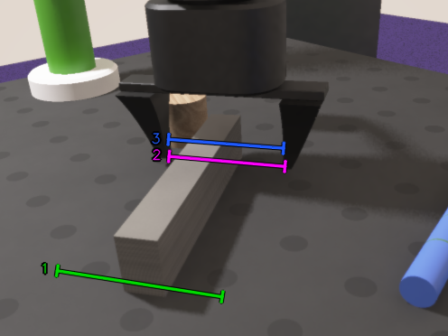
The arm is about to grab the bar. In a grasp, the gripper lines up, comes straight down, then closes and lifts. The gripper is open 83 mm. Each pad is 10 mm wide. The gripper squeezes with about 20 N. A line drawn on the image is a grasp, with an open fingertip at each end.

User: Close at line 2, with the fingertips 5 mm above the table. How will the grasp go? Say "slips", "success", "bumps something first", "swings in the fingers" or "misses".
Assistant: success
